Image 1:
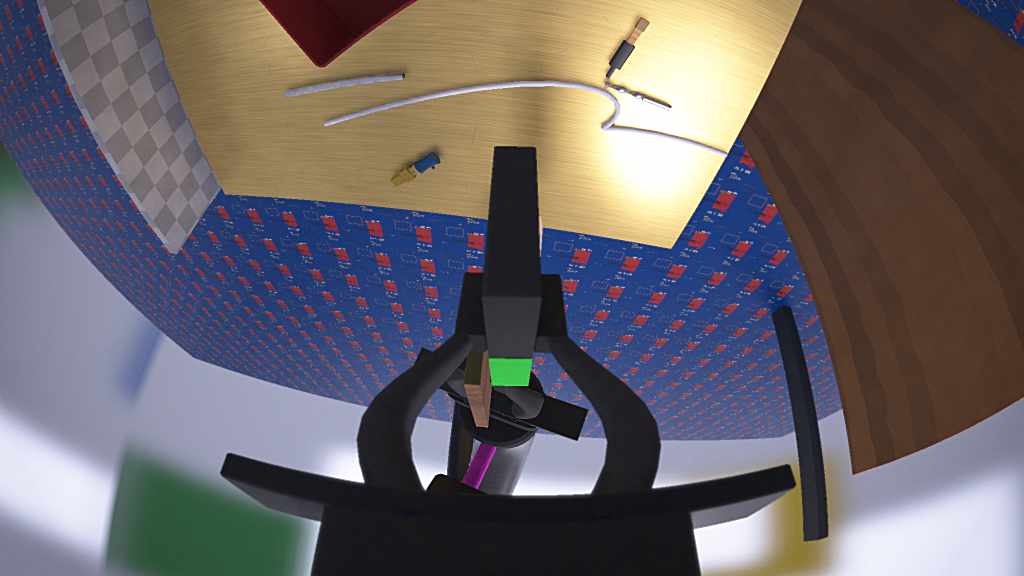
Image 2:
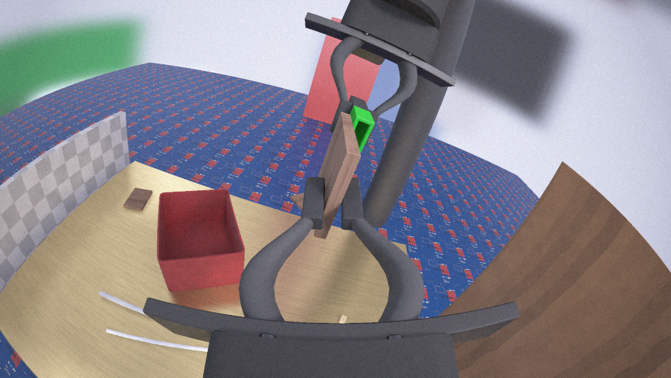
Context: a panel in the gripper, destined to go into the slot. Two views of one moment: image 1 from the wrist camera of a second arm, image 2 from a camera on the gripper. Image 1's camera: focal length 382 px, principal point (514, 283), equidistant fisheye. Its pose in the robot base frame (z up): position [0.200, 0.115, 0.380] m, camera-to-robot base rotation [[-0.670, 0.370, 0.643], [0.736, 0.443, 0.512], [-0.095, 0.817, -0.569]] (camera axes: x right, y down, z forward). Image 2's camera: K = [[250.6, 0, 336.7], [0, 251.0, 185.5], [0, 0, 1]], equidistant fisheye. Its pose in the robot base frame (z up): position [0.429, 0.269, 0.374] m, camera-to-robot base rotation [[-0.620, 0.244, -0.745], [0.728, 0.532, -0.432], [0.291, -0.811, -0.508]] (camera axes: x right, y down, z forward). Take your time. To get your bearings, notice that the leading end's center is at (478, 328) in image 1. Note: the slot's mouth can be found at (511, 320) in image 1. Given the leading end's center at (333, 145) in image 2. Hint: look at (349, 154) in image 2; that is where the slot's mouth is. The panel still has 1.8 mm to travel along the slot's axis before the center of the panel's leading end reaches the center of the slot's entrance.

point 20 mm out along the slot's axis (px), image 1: (510, 342)
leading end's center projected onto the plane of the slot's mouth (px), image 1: (478, 326)

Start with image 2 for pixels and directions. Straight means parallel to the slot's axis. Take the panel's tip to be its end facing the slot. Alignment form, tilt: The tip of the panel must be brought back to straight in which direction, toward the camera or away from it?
The tip must be brought back 2° toward the camera.

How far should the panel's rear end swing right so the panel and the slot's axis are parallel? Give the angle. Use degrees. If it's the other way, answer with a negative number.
-1

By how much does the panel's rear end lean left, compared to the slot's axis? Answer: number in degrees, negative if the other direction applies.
-1

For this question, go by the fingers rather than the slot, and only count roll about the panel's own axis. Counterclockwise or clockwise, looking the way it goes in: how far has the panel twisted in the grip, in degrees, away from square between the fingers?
clockwise, 18 degrees

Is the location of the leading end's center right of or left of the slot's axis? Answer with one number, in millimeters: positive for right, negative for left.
-10
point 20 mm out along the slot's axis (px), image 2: (351, 170)
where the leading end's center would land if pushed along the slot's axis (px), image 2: (333, 144)
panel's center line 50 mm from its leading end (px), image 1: (485, 377)

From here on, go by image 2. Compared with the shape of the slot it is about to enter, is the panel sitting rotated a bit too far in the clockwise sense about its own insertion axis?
No

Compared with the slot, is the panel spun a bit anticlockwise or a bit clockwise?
anticlockwise
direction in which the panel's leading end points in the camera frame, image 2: [-0.02, -0.52, 0.85]
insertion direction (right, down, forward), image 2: [-0.01, -0.55, 0.83]

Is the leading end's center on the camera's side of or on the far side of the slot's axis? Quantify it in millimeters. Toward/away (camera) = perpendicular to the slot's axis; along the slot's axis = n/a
camera's side, 8 mm
